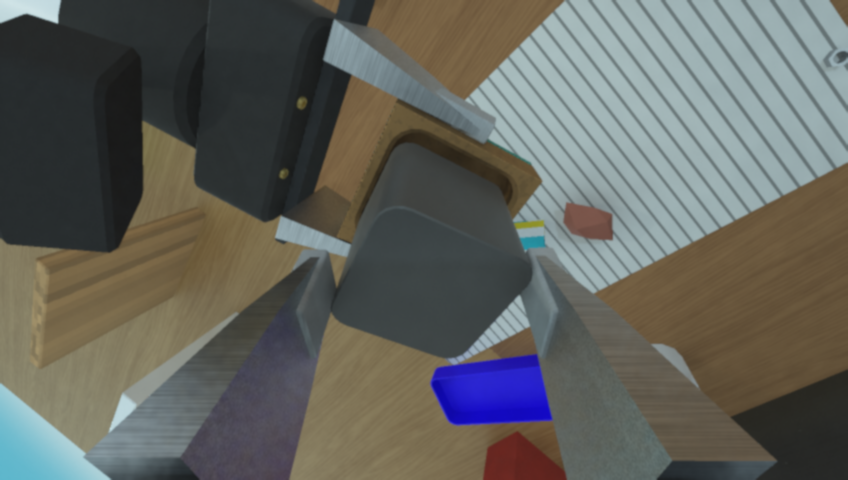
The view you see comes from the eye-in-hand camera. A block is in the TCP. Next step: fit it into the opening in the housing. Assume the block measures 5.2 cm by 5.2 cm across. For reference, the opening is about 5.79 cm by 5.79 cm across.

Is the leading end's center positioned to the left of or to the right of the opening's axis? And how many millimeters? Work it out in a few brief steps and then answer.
Leading end at (427, 213), opening at (433, 211)
Gap along the axis ≈ 2.6 mm
Pushed straight in, it lands at (427, 210)
Its miss has a component of 5.9 px to the left
Scale that way ≈ 2.19 px/mm
Offset = 5.9 / 2.19 = 2.7 mm
=> 2.7 mm left

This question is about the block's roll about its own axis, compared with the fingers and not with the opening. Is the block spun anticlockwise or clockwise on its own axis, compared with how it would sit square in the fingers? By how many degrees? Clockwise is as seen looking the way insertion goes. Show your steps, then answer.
Across its leading end, its midline runs from (375, 189) to (476, 235)
Square in the fingers, that would run from (371, 213) to (484, 212)
So it's rolled about 28° clockwise
=> 28° clockwise

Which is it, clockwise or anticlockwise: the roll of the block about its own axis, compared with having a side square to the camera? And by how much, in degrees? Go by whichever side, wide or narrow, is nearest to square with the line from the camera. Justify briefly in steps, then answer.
Across its leading end, its midline runs from (375, 189) to (476, 235)
Square to the camera, that would run from (371, 212) to (484, 213)
So it's rolled about 27° clockwise
=> 27° clockwise
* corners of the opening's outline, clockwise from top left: (403, 124), (523, 186), (456, 276), (352, 233)
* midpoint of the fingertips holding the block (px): (427, 271)
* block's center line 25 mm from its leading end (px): (427, 245)
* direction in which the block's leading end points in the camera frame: [0.01, -0.56, 0.83]
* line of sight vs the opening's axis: 29°
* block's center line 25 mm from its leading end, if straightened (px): (427, 244)
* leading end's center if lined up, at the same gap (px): (433, 214)
